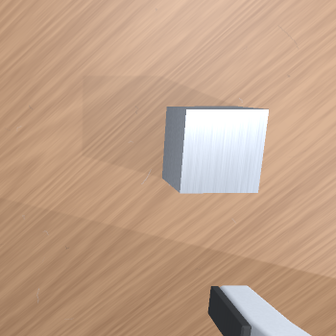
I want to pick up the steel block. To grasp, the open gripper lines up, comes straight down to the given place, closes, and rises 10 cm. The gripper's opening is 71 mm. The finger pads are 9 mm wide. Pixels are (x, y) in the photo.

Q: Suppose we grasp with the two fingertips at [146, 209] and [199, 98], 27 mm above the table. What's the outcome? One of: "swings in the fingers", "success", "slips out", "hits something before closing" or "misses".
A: slips out
